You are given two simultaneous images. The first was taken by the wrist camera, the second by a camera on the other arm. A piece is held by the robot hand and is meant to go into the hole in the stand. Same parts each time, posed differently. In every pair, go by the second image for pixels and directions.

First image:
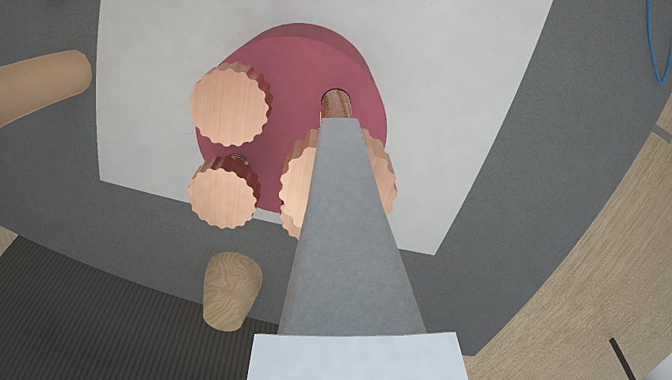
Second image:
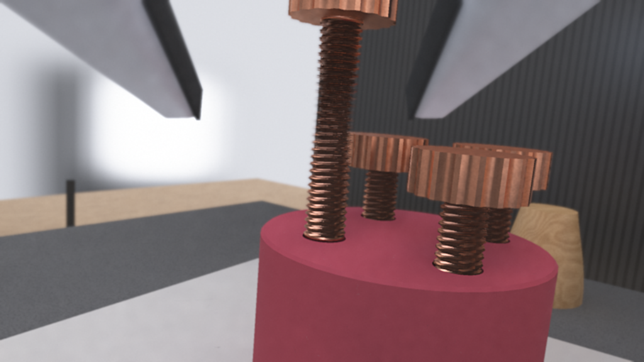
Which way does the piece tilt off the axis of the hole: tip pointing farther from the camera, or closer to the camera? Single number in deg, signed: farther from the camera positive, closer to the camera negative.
0
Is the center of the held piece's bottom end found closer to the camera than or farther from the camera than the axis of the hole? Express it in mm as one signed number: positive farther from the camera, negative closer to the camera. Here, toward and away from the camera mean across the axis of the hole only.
0.0
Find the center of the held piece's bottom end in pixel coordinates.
[324, 236]

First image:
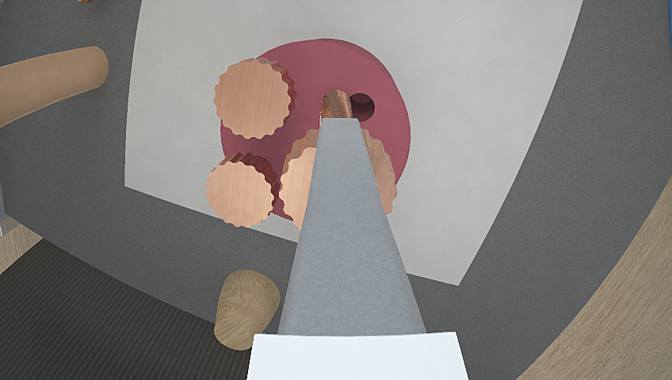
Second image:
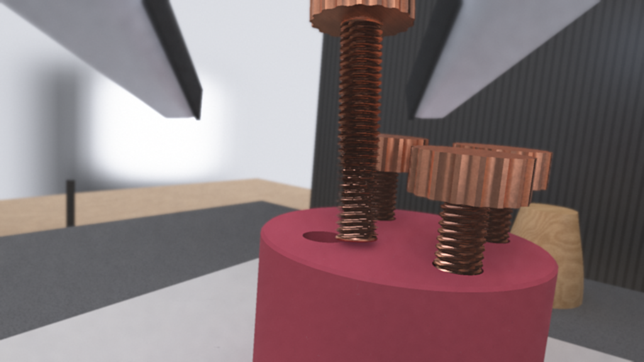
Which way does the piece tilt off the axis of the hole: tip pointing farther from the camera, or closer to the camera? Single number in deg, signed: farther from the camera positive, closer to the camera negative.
-9
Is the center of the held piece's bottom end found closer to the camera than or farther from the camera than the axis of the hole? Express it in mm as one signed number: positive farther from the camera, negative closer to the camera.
-7.5
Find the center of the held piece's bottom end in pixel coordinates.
[356, 239]

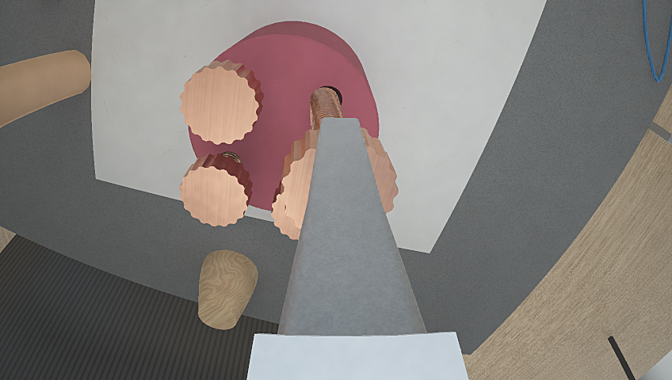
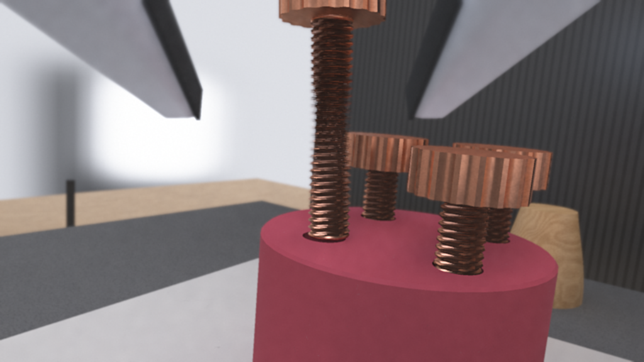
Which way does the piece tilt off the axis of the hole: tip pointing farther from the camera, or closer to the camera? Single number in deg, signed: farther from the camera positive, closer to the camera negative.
-2
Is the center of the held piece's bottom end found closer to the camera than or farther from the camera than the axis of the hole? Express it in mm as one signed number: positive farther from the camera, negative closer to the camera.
-0.8
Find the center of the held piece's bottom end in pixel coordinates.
[328, 235]

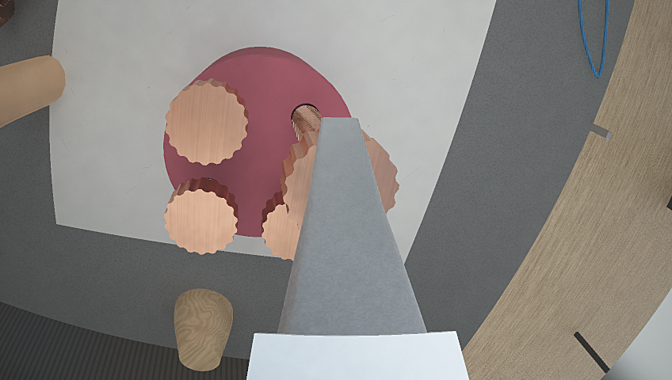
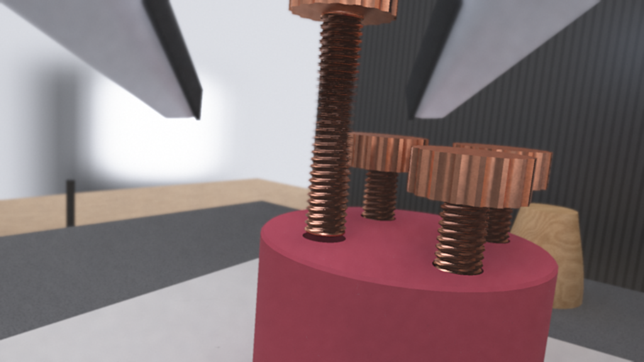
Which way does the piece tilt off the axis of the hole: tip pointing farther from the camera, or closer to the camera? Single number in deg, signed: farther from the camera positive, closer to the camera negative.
0
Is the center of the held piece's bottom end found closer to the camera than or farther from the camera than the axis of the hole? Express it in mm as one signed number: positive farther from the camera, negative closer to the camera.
0.1
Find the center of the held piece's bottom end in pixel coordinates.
[324, 232]

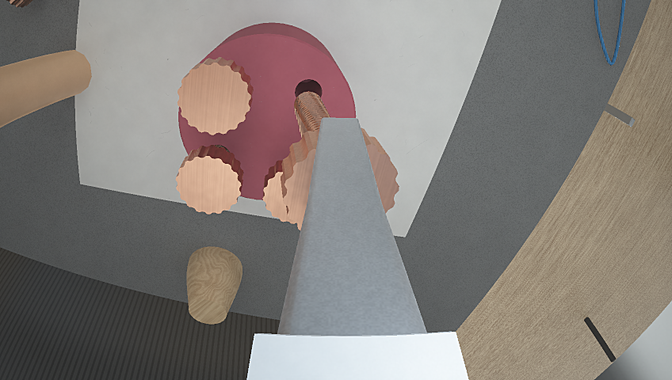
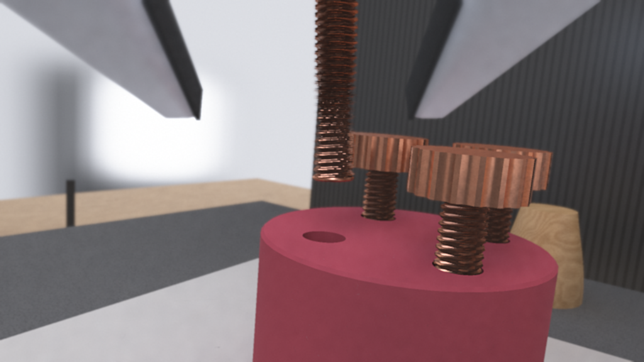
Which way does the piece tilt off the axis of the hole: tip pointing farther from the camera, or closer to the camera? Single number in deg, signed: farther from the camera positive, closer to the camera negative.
-1
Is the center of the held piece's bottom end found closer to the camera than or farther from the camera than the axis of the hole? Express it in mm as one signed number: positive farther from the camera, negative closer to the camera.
0.1
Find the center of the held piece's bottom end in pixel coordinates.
[333, 179]
